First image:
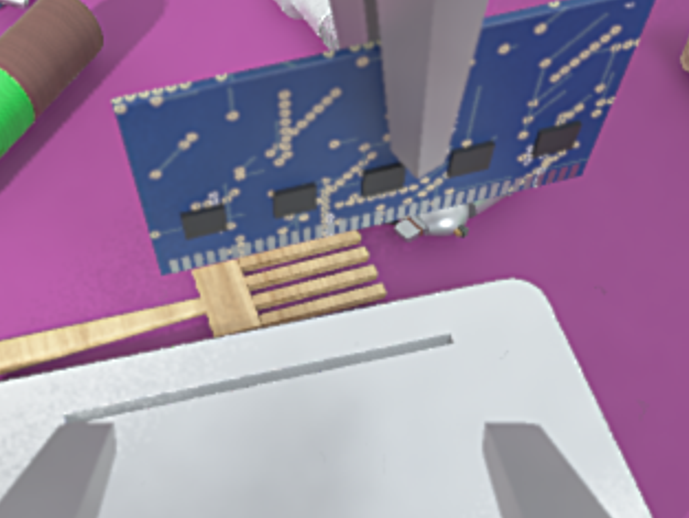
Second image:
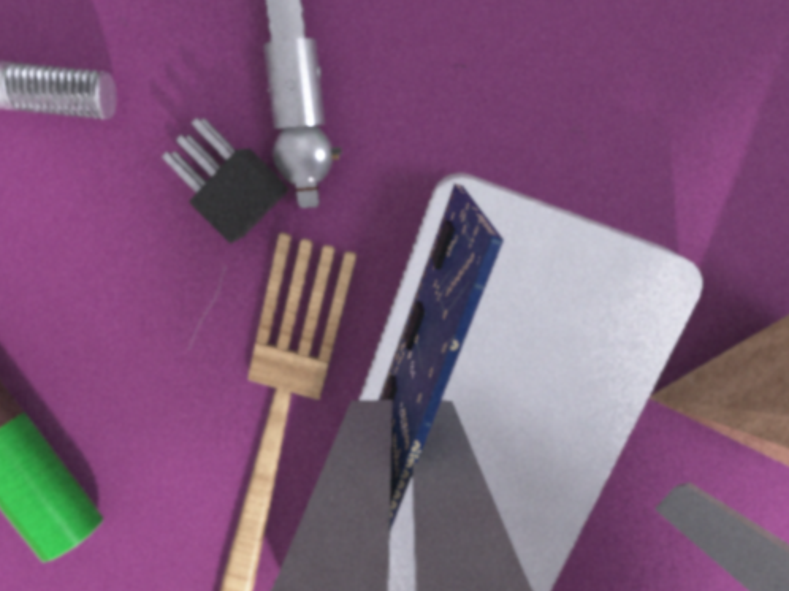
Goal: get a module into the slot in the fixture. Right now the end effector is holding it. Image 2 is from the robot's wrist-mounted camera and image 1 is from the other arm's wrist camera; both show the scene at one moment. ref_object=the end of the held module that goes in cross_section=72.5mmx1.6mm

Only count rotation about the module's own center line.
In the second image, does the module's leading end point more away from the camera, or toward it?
away
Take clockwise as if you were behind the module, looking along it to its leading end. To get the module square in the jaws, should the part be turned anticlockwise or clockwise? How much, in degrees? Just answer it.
anticlockwise, 18°
